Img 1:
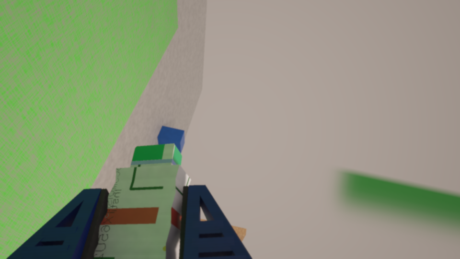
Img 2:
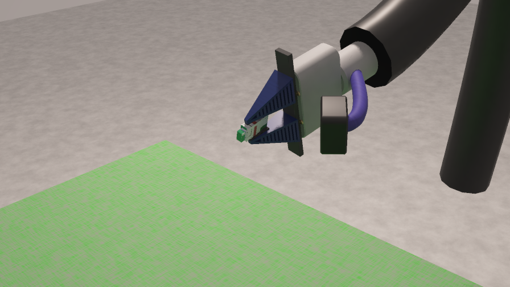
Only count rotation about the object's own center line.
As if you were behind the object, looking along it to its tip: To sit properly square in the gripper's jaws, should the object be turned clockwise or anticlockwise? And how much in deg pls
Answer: Clockwise, 13 degrees

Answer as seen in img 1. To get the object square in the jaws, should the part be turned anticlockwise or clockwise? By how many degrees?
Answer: Clockwise, 13 degrees

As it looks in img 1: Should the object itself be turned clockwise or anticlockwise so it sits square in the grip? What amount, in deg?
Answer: Clockwise, 13 degrees
